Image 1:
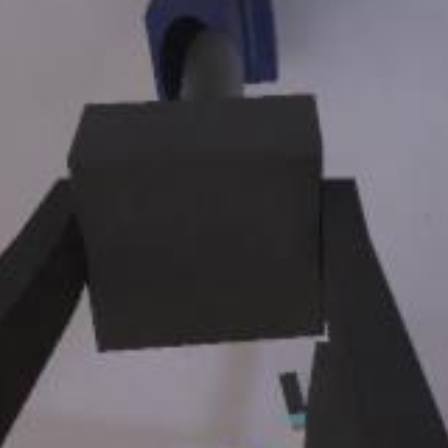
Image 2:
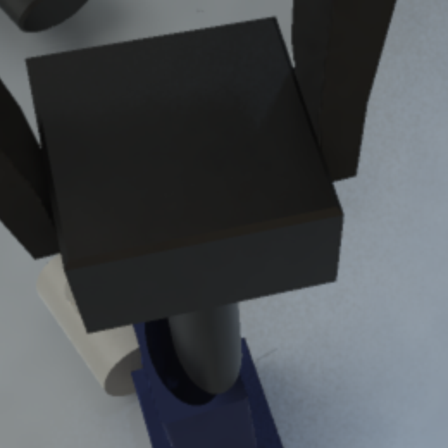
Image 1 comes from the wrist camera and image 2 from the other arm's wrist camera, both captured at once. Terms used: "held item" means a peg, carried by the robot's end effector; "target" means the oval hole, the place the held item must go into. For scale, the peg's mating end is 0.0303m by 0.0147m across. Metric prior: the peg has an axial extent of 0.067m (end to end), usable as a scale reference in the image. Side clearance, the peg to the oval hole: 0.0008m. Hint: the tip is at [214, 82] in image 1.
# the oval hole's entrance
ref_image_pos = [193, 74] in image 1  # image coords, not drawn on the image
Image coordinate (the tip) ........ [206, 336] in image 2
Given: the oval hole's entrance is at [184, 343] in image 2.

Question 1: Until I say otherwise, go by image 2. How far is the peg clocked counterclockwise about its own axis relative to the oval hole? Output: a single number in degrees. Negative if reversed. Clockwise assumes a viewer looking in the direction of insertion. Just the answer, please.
-4
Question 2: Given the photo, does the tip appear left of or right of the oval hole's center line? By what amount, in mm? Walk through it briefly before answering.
Tip at [206, 336], oval hole at [184, 343]
Gap along the axis ≈ 2.9 mm
Pushed straight in, it lands at [207, 342]
Its miss has a component of 23.0 px right
Scale that way ≈ 4.48 px/mm
Offset = 23.0 / 4.48 = 5.1 mm
Answer: 5.1 mm right
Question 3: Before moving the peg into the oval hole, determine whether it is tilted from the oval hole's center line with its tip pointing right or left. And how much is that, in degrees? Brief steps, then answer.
Tip at [206, 336]
50 mm back along its center line: [186, 195]
If it were straight, that would be at [171, 199]
The difference has a component of 15.8 px right
At about 5.81 px/mm, that's 15.8 / 5.81 = 2.7 mm
Its rear end leans asin(2.7 / 50) = 3° that way, so its tip points left
Answer: 3° left
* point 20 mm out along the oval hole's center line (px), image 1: [185, 114]
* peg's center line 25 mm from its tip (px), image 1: [211, 135]
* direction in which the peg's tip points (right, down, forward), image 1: [-0.10, -0.43, 0.90]
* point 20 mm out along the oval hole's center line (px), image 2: [170, 298]
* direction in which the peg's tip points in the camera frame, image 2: [-0.03, 0.43, 0.90]
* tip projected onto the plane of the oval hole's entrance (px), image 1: [215, 77]
